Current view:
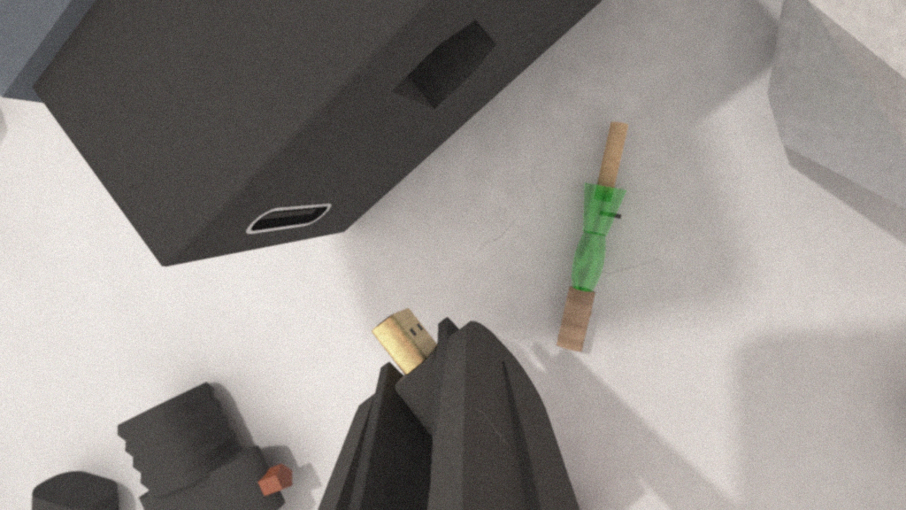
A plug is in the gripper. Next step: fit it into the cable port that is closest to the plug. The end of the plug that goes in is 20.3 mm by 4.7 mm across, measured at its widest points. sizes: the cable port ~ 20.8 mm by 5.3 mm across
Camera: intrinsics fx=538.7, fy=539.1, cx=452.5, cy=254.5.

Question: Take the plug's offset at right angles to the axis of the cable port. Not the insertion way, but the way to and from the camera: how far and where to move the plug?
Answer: 3 mm closer to the camera
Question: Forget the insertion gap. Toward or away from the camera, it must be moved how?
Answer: Toward the camera
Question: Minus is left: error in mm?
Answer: 3 mm
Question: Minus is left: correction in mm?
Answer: -3 mm
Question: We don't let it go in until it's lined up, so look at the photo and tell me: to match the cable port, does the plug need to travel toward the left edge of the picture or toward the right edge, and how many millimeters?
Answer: Toward the left edge, 3 mm
